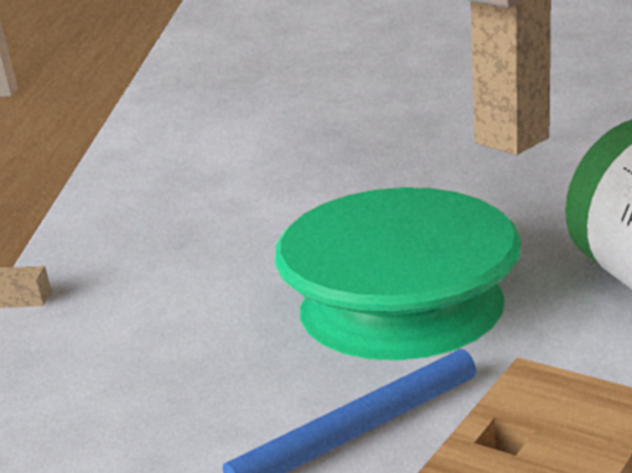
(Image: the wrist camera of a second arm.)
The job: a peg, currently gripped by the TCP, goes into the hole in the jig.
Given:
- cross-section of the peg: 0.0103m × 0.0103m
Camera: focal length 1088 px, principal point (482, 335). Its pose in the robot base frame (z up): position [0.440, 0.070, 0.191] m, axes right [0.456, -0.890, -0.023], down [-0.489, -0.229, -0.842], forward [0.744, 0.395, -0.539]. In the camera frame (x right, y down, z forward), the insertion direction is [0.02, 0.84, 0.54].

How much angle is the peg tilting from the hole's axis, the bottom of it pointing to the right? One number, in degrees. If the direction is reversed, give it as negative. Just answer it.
0

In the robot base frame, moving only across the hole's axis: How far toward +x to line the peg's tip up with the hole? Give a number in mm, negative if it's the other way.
-2

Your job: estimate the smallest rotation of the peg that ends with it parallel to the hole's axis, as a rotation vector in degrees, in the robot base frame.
[0, 0, 0]

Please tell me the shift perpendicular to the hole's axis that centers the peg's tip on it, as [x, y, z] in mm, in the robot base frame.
[-1.6, 1.7, 0.0]

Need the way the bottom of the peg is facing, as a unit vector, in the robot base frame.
[0.00, 0.00, -1.00]

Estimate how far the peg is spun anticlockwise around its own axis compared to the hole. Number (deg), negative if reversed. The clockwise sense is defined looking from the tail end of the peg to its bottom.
-12

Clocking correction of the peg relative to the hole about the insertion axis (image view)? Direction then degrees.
CCW 12 deg

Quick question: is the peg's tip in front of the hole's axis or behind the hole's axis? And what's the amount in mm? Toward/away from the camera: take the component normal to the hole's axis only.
behind, 1 mm
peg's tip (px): (512, 141)
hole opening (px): (504, 436)
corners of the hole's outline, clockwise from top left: (494, 417), (536, 429), (515, 455), (473, 443)
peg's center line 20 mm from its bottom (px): (511, 38)
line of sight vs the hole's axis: 52 degrees
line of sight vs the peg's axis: 67 degrees
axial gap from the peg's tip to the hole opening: 71 mm
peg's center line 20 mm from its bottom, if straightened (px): (511, 38)
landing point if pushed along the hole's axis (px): (514, 434)
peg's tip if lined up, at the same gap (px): (500, 142)
